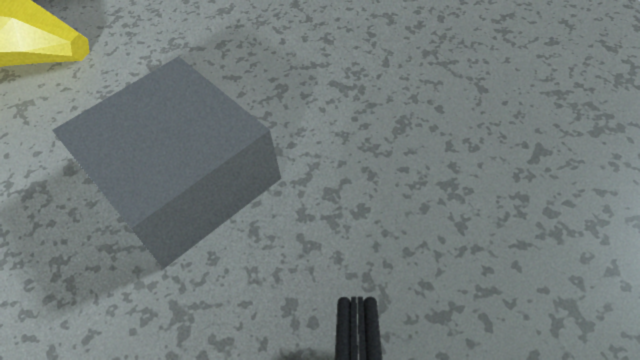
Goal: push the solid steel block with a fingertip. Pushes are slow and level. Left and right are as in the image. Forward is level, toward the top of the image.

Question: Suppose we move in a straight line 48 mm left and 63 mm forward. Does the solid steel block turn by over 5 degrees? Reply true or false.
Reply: true

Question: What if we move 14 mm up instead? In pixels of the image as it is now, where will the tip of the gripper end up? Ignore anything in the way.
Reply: [356, 291]

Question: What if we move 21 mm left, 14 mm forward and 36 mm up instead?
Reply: [262, 200]

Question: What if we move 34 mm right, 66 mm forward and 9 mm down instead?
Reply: [442, 142]

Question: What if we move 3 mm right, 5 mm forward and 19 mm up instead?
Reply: [368, 263]
